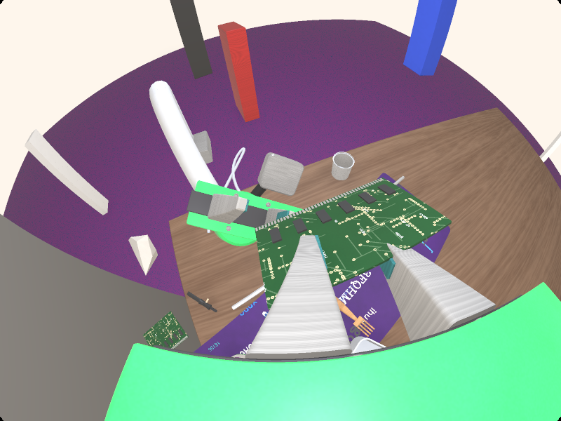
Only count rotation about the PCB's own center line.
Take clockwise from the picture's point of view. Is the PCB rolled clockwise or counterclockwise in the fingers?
counterclockwise
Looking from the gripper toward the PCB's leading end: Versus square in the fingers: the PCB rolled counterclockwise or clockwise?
counterclockwise
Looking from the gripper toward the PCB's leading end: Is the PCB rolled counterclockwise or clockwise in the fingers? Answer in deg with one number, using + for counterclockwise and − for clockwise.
19.3
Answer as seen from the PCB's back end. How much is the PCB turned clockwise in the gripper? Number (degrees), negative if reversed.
-19.3
